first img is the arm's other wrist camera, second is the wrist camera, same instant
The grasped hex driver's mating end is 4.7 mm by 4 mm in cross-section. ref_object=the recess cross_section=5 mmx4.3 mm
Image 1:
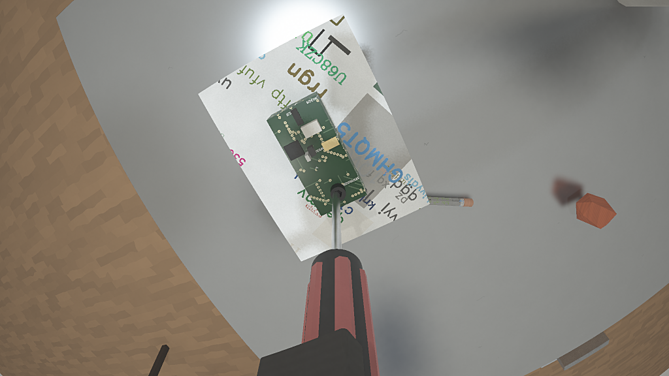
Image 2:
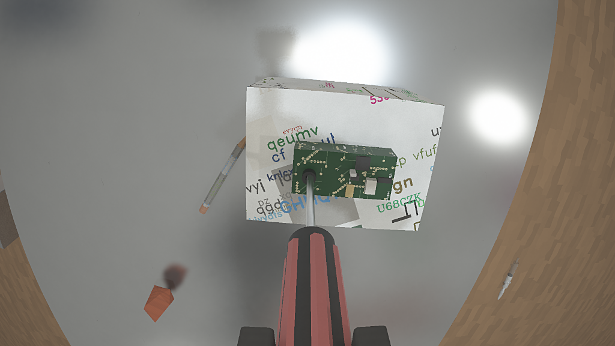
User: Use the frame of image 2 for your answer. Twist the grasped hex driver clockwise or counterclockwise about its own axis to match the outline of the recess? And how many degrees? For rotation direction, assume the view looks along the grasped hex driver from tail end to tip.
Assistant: Can't tell exactly from this view: probably between 12° clockwise and 22° counterclockwise. A closer look or another angle would help.
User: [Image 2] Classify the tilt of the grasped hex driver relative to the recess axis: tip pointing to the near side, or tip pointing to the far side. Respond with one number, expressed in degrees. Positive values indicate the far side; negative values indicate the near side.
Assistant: 1
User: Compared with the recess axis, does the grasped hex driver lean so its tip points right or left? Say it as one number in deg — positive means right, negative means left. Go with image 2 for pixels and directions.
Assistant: -2
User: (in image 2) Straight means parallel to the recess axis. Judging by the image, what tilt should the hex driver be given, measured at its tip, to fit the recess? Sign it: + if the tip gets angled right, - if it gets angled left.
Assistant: 2°
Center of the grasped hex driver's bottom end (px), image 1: (336, 194)
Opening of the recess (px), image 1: (338, 194)
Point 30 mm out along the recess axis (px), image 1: (340, 215)
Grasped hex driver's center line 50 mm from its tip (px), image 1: (336, 233)
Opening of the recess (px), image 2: (308, 178)
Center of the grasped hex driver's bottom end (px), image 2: (310, 177)
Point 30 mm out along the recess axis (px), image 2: (307, 198)
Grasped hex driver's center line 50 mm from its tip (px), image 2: (310, 212)
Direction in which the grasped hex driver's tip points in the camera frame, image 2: [0.00, -0.36, 0.93]
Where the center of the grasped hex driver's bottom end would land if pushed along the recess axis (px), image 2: (310, 176)
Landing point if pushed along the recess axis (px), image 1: (335, 194)
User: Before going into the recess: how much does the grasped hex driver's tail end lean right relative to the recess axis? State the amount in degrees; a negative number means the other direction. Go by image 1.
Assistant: -1
